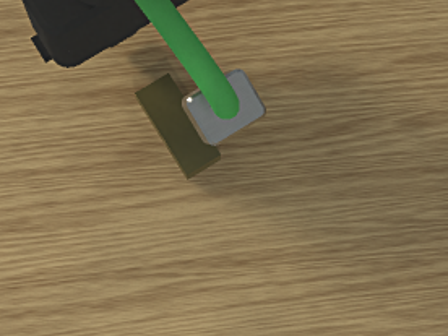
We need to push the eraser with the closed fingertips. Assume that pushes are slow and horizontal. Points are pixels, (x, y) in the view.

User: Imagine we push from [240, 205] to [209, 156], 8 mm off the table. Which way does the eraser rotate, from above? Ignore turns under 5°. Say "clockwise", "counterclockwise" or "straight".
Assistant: straight
